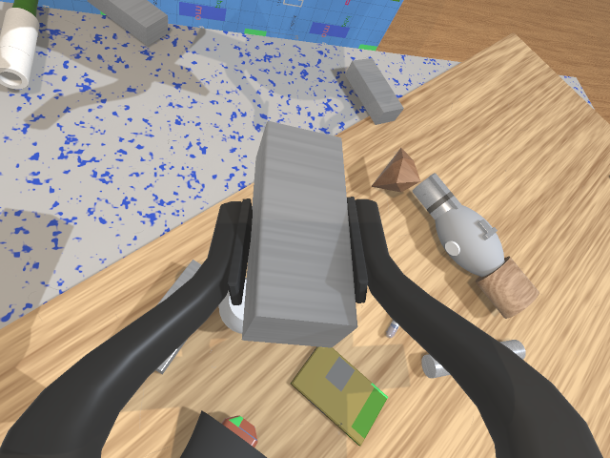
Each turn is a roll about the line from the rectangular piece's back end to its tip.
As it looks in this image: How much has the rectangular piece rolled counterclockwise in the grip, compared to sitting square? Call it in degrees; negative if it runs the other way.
-18
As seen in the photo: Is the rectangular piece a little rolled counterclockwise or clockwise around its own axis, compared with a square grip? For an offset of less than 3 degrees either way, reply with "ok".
Clockwise
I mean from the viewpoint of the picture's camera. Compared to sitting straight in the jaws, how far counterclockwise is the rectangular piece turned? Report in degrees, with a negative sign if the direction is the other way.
-18
